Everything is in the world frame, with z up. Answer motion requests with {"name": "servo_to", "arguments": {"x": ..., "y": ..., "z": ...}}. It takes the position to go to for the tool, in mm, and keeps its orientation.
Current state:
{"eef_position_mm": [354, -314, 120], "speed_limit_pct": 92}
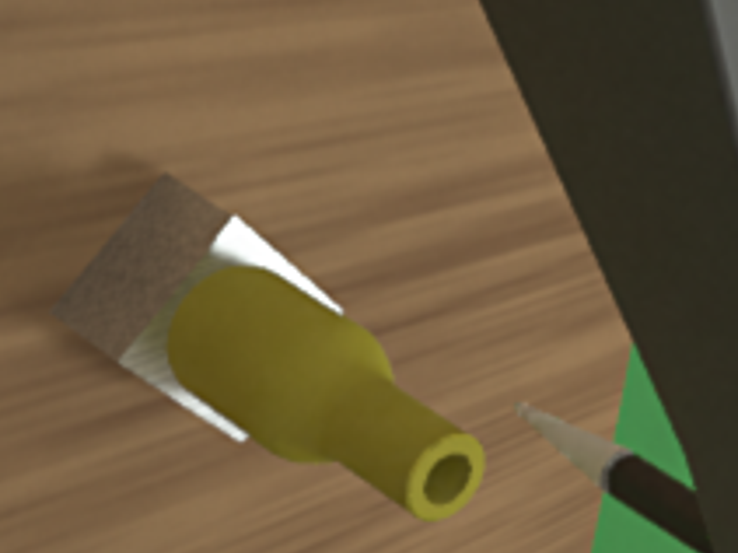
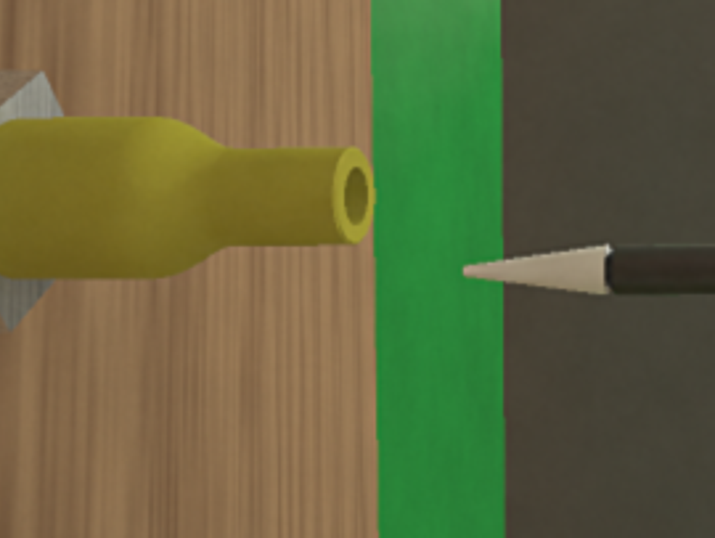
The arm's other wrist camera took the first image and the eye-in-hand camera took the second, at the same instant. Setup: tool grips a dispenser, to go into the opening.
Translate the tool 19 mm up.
{"name": "servo_to", "arguments": {"x": 354, "y": -314, "z": 139}}
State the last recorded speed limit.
92%
